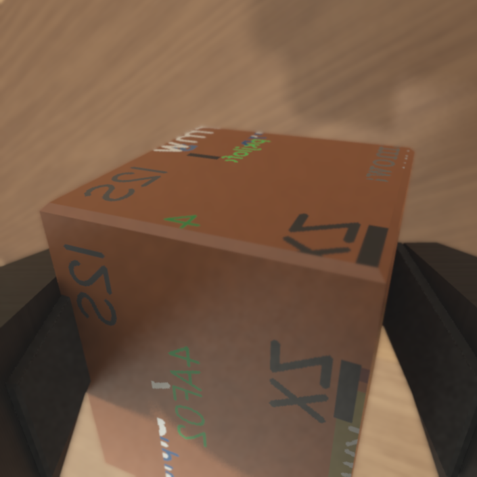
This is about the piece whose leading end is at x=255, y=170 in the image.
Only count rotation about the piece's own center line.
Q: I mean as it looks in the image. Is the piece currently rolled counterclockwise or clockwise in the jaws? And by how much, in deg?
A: clockwise, 23°
